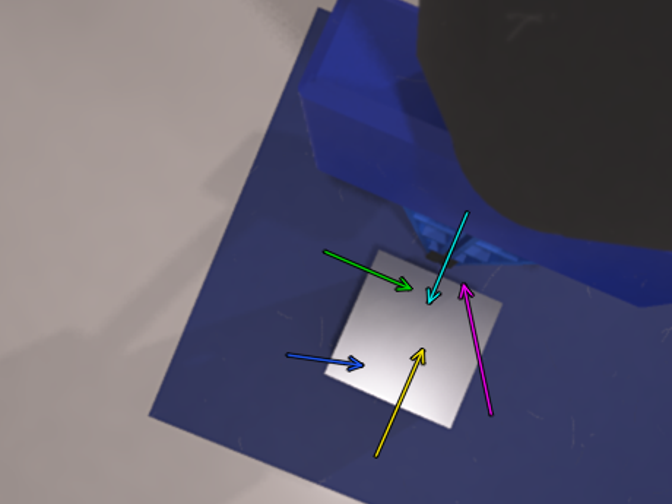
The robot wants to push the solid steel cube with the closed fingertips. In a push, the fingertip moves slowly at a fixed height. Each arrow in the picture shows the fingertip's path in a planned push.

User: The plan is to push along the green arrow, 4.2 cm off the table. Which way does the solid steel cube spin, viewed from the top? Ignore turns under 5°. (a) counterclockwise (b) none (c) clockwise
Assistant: c
